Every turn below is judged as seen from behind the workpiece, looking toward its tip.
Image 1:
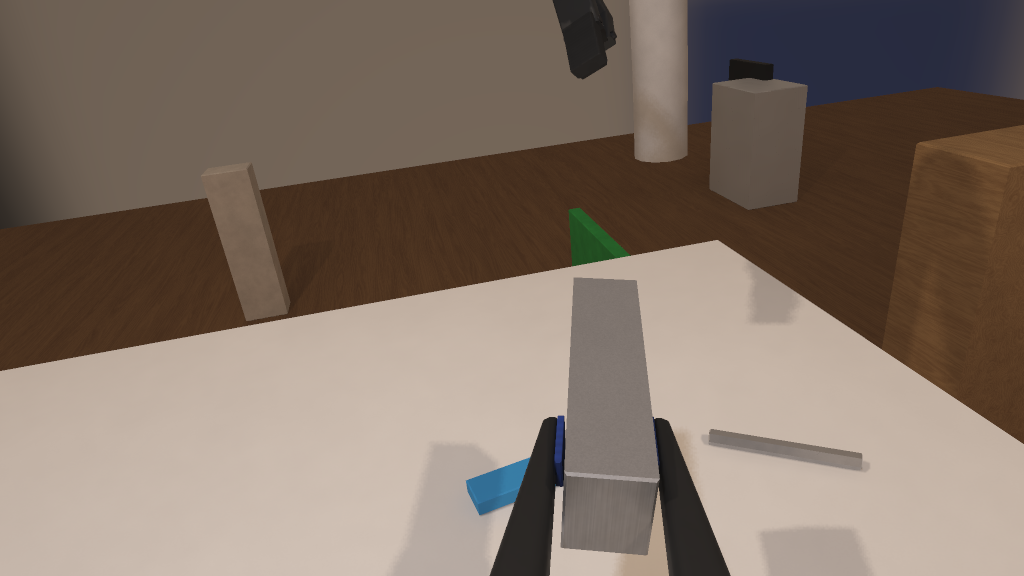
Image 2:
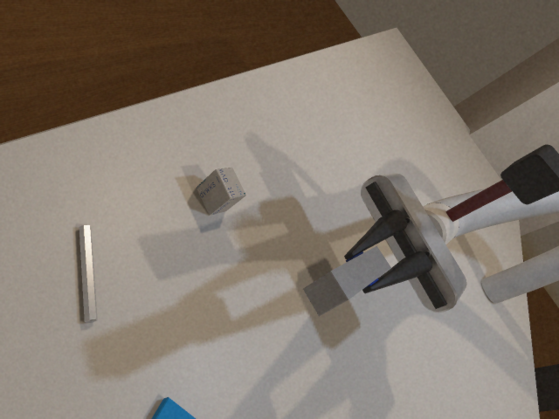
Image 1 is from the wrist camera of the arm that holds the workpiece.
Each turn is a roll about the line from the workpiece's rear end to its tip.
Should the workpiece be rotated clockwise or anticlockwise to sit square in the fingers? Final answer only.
anticlockwise
